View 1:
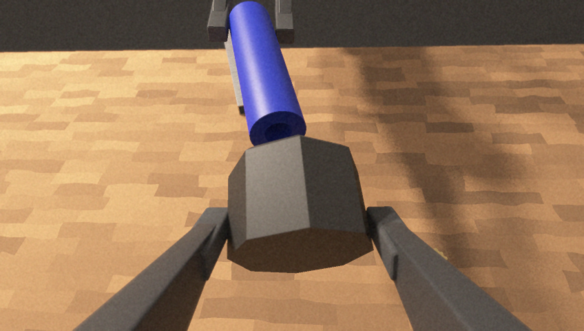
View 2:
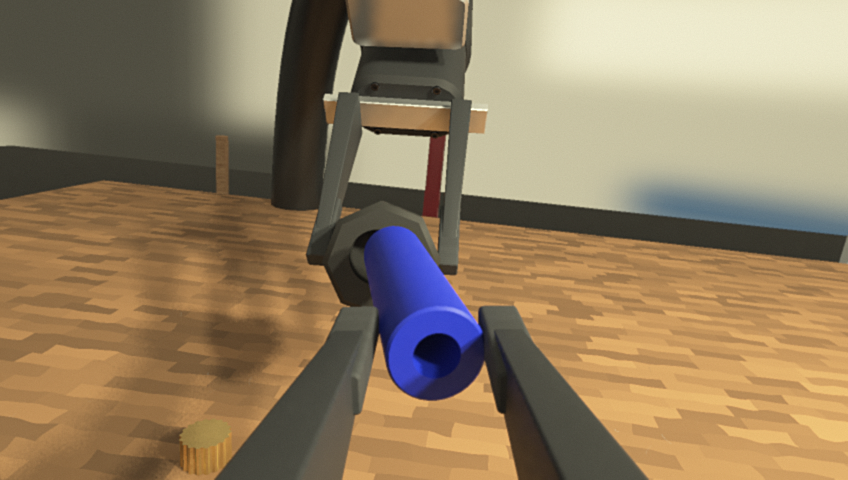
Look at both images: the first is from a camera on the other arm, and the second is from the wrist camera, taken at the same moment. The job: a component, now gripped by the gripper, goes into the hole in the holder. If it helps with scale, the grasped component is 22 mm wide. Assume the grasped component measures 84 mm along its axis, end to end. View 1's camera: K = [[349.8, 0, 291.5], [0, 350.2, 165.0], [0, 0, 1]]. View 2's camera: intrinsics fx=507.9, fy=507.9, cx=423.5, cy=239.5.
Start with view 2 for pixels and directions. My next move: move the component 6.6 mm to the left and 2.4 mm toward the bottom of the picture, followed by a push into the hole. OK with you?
Not yet. Tilt the component's rear end 7 degrees to the left and 8 degrees toward the top of the picture, pivoting on its tip. Then make that move, and guide it straight in.
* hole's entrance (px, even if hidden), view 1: [298, 166]
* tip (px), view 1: [278, 133]
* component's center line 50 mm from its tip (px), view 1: [258, 57]
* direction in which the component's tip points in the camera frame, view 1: [0.21, 0.76, -0.62]
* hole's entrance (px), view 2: [377, 257]
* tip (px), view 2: [393, 255]
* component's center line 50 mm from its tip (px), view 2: [413, 301]
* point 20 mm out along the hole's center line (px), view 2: [374, 263]
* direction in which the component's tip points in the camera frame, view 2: [-0.17, -0.23, 0.96]
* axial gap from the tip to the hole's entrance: 13.5 mm
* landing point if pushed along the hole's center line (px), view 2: [393, 251]
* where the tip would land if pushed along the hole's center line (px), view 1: [280, 163]

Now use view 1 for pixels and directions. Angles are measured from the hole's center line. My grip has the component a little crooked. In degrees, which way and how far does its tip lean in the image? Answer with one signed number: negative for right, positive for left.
-8°
